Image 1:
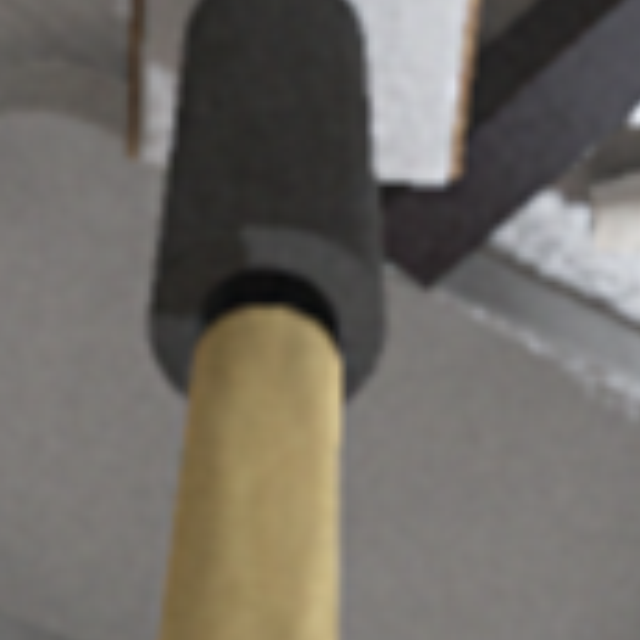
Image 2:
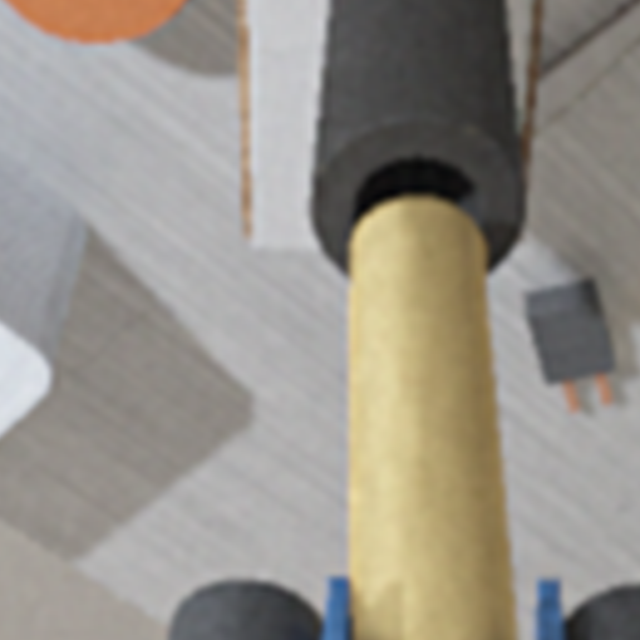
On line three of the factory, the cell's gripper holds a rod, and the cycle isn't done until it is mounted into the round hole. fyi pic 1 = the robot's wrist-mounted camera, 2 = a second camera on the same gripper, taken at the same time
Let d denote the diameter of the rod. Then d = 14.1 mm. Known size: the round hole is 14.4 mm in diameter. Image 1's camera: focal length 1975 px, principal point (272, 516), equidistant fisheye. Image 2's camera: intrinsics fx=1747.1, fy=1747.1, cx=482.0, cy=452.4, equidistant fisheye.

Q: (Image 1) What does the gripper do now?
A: It's lined up and straight, so push it straight in.
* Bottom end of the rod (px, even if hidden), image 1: (266, 363)
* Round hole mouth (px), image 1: (267, 329)
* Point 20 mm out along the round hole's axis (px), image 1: (263, 446)
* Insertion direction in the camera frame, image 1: [0.01, -0.60, 0.80]
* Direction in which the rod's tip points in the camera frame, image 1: [0.03, -0.57, 0.82]
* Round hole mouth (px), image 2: (417, 212)
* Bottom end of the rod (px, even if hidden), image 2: (417, 243)
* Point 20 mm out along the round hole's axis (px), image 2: (417, 321)
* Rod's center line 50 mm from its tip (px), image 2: (432, 592)
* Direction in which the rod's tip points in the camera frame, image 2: [-0.05, -0.68, 0.73]
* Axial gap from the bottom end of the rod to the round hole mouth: 6.1 mm
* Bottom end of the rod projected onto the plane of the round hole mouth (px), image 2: (417, 212)
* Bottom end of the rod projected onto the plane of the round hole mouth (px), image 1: (267, 329)
